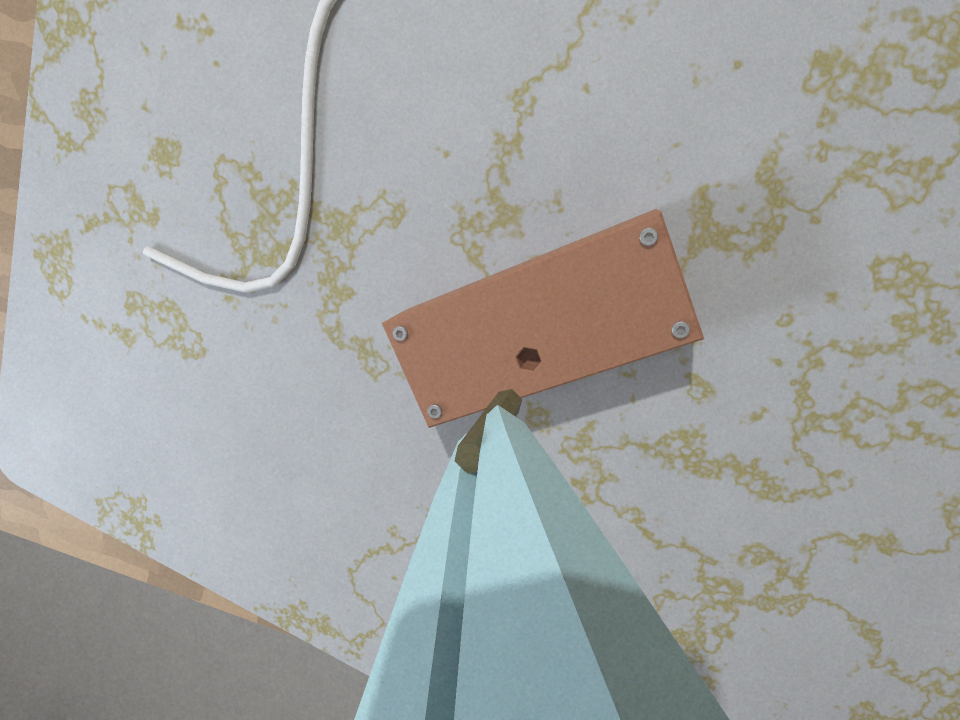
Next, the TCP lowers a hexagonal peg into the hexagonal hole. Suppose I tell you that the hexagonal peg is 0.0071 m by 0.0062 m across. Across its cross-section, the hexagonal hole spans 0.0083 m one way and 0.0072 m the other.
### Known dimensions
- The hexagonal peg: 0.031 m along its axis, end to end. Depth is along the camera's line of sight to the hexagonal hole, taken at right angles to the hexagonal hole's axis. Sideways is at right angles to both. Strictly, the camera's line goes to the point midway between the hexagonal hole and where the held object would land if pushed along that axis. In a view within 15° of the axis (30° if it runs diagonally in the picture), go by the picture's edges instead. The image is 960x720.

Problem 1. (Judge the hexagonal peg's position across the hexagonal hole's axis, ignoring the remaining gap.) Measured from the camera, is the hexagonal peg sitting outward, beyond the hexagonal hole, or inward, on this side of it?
Inward

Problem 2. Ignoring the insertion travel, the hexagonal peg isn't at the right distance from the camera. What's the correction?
Move it farther from the camera.

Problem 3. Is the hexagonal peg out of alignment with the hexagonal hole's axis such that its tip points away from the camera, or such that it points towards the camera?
towards

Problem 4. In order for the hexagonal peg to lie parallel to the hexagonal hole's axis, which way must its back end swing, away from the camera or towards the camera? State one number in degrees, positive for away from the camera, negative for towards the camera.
-3

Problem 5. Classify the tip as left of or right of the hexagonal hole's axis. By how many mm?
0.5 mm right

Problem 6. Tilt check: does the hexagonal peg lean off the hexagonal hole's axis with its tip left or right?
right

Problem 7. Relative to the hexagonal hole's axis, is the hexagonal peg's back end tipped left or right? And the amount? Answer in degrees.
3 degrees left

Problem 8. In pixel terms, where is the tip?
[508, 401]

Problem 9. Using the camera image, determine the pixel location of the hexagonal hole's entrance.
[528, 359]

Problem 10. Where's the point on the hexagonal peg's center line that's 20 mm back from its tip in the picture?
[486, 435]

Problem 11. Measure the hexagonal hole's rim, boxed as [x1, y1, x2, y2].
[516, 348, 540, 370]

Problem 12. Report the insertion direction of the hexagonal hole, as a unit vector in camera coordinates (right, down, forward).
[0.23, -0.28, 0.93]

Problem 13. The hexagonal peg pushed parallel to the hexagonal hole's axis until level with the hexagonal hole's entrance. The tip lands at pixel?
[533, 353]

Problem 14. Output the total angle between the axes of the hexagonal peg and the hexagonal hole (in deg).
4
